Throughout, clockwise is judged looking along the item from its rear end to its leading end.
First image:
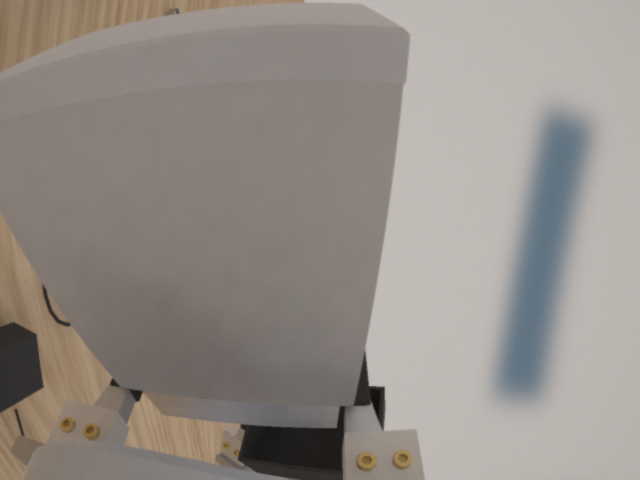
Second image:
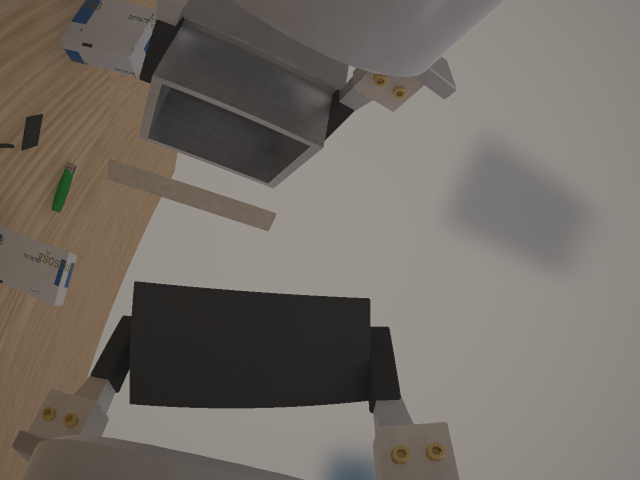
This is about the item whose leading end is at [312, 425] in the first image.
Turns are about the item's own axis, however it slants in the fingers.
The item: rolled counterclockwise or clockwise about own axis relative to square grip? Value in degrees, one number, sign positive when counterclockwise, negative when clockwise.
-24
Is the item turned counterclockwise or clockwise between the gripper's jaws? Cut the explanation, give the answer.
Clockwise
